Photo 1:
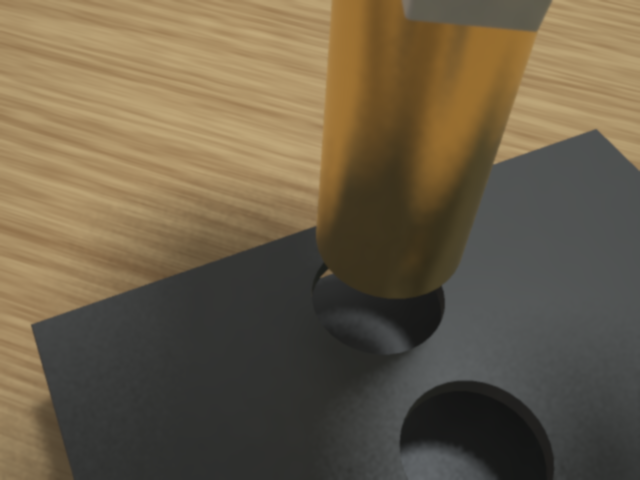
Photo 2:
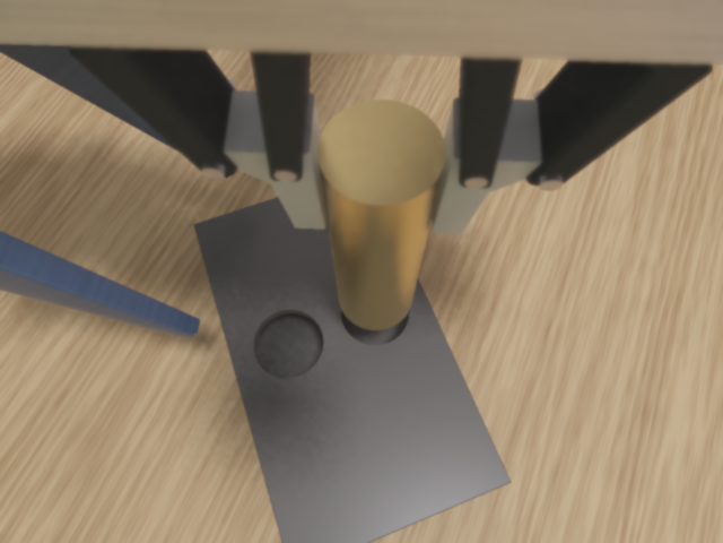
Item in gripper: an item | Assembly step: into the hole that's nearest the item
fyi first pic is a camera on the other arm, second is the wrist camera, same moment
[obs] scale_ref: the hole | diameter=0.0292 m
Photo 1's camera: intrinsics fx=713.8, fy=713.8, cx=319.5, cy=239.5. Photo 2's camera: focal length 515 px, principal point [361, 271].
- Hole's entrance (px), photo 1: [378, 295]
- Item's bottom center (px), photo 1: [389, 237]
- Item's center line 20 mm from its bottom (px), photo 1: [403, 165]
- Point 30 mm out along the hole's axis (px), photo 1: [396, 204]
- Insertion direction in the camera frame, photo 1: [-0.05, 0.62, 0.78]
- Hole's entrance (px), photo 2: [374, 311]
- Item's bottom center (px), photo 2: [375, 294]
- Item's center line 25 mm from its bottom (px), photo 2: [376, 268]
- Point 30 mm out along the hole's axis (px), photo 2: [376, 285]
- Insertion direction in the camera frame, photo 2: [0.01, 0.40, 0.92]
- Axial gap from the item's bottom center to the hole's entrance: 20 mm
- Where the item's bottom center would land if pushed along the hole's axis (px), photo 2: [374, 311]
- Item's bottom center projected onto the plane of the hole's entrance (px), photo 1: [378, 295]
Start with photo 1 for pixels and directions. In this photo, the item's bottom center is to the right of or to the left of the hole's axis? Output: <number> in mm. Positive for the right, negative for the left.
0
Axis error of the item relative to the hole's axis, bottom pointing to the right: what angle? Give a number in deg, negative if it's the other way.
0
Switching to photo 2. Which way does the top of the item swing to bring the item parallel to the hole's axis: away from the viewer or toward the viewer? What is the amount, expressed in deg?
0°
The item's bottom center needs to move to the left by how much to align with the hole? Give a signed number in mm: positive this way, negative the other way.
0
